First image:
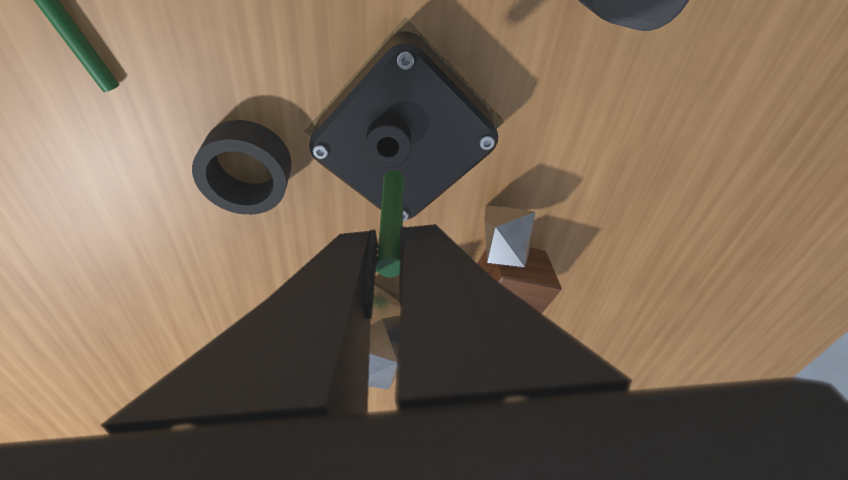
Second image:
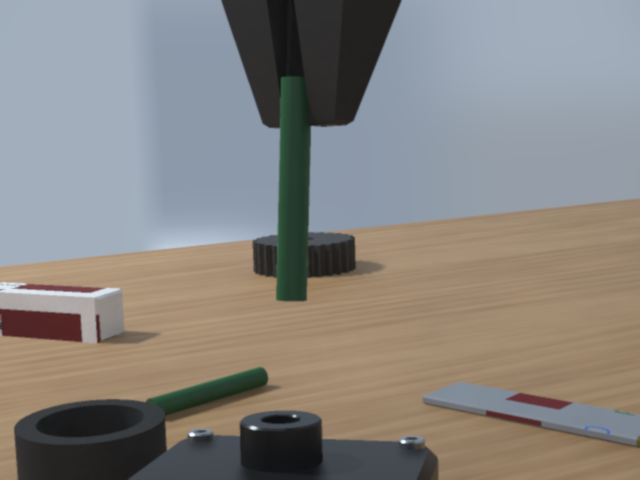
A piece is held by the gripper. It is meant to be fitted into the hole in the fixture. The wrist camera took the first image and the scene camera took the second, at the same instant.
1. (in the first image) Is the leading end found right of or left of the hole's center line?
Right
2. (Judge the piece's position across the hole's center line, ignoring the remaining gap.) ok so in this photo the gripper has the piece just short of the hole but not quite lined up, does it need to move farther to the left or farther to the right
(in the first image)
farther to the left
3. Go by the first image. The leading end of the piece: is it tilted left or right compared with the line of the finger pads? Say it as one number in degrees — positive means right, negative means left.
0
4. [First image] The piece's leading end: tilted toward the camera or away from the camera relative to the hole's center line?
Away
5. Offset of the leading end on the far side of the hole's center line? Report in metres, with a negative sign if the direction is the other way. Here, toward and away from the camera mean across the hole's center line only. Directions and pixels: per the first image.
-0.0016
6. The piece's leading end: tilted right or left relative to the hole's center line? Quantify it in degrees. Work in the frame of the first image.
0°
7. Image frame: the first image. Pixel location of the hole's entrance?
(388, 147)
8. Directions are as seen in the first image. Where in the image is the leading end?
(393, 178)
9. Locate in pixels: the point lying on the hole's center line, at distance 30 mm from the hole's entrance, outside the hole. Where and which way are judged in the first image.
(384, 195)
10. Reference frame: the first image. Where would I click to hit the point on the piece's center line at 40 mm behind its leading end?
(389, 263)
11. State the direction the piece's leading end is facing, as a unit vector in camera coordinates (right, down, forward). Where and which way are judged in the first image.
[-0.03, -0.59, 0.81]
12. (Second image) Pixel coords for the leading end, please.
(291, 300)
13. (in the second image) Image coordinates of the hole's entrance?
(280, 419)
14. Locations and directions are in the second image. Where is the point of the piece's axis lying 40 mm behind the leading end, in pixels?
(296, 85)
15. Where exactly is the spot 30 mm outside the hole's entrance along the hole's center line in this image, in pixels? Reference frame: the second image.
(277, 261)
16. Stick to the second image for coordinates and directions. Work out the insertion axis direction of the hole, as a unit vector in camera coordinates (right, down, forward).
[0.02, 1.00, 0.06]
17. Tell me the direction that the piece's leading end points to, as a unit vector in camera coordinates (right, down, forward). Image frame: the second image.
[-0.03, 1.00, 0.04]
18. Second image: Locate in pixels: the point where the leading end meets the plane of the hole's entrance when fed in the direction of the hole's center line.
(293, 420)
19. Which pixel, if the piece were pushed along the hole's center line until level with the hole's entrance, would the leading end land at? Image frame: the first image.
(395, 143)
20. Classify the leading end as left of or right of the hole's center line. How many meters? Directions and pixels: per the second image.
Right, 0.0024 m
